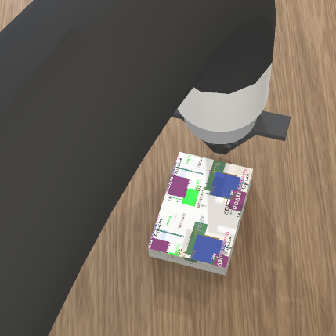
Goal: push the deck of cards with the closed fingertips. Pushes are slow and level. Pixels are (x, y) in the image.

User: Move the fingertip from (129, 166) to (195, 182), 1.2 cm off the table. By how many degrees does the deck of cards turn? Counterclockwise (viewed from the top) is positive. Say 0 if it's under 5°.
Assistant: -21

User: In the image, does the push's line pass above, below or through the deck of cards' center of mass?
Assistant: Above it

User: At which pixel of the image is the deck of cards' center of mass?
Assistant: (201, 212)

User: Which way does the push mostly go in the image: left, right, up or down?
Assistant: right
